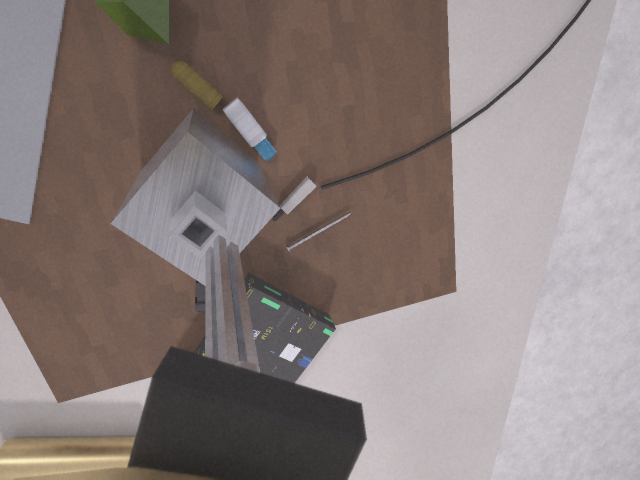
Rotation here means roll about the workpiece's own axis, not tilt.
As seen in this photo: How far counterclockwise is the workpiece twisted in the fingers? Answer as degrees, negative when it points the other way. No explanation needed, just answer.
-17
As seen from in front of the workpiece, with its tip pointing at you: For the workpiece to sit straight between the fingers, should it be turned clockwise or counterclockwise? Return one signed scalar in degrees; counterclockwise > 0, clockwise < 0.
-17
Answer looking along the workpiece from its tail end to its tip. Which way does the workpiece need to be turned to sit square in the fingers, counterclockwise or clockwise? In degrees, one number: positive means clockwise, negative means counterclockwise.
-17
